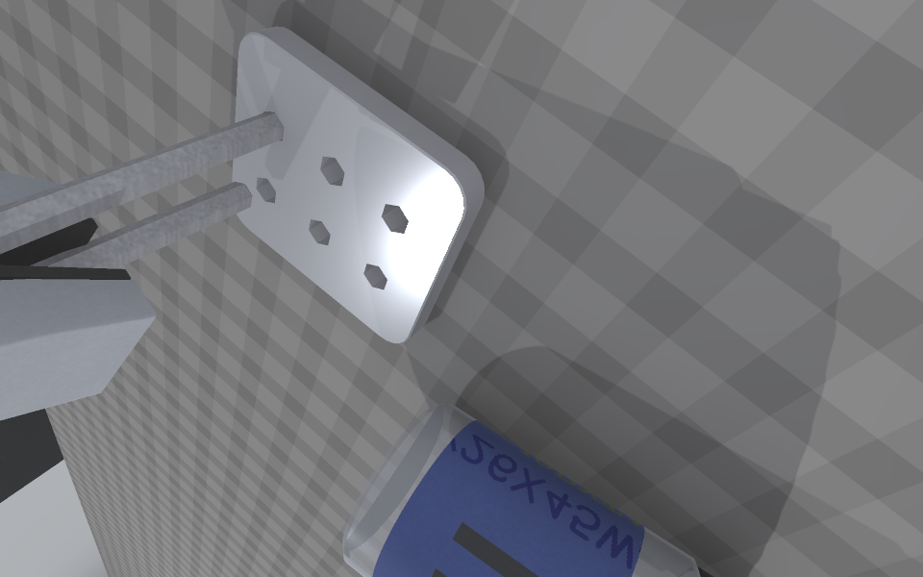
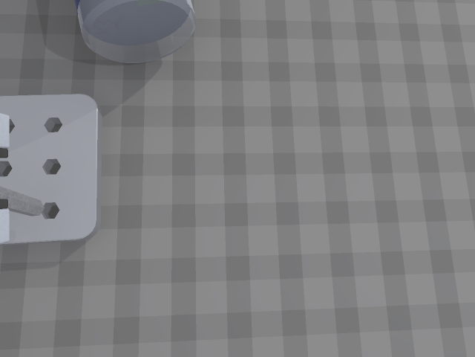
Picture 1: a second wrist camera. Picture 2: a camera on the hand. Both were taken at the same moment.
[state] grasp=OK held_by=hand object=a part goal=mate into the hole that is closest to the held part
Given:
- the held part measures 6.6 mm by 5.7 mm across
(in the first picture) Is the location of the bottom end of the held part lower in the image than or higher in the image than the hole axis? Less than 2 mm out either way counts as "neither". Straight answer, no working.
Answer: neither
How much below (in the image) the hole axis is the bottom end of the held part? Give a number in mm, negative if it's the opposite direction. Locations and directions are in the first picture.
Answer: -1.4
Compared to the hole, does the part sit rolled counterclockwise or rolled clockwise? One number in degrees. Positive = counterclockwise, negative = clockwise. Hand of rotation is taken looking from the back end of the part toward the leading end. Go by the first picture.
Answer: -2.7
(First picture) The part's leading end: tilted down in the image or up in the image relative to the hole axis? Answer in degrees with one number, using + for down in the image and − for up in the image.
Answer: +1.2
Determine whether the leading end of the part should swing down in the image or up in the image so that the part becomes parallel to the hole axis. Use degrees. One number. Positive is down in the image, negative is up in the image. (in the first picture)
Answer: -1.2
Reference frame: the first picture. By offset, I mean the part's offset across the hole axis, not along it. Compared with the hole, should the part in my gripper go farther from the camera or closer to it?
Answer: It should go farther from the camera.
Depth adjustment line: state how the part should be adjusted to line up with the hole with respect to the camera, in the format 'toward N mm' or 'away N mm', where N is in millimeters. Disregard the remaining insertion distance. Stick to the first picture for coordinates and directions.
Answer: away 1.9 mm
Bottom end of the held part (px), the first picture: [244, 193]
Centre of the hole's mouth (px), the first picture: [266, 190]
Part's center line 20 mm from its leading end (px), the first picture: [166, 227]
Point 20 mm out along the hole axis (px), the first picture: [195, 224]
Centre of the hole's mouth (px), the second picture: [49, 210]
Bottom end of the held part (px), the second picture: [36, 208]
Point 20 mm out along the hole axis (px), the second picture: [26, 202]
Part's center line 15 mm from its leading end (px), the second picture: [14, 201]
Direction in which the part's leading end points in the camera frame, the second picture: [-0.04, 0.22, 0.97]
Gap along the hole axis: 6.9 mm
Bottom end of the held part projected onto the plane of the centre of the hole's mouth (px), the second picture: [43, 210]
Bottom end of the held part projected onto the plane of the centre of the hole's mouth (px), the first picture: [267, 183]
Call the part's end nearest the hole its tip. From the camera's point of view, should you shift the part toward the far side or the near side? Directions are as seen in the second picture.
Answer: The near side
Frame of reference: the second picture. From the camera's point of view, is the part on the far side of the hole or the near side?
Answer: The far side
